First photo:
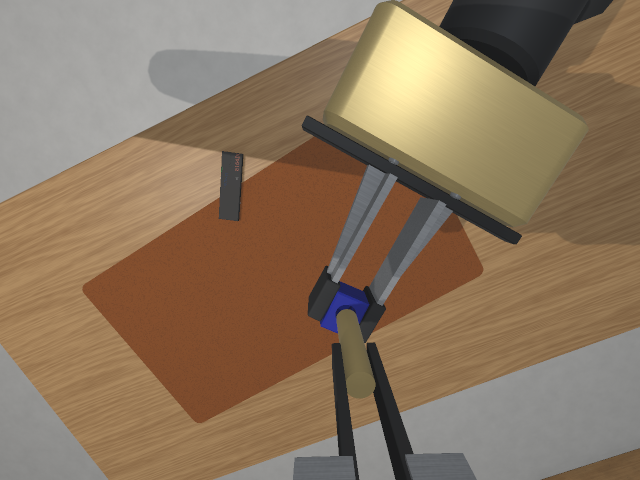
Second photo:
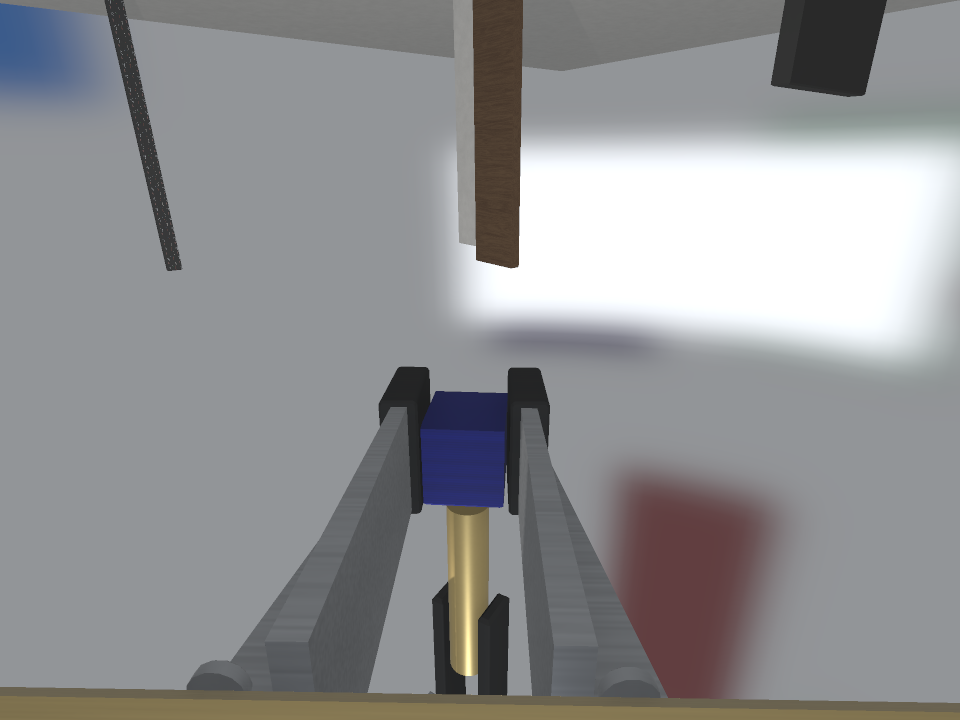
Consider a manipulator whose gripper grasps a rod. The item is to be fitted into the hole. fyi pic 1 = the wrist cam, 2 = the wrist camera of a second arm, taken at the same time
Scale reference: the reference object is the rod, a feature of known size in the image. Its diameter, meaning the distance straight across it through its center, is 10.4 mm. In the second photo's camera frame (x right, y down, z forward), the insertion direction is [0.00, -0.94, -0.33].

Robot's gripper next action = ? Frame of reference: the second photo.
It's lined up and straight, so push it straight in.
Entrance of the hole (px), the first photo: (345, 314)
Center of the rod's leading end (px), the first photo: (346, 318)
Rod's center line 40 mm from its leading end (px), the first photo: (356, 367)
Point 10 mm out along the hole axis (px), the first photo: (347, 323)
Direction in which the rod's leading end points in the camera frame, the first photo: [-0.01, -0.21, 0.98]
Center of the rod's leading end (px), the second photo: (467, 502)
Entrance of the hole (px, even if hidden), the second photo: (467, 485)
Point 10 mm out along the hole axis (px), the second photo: (467, 520)
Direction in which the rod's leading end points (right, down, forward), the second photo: [0.00, -0.94, -0.33]
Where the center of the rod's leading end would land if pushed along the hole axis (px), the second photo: (467, 485)
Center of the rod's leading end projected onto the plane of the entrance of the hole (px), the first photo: (345, 314)
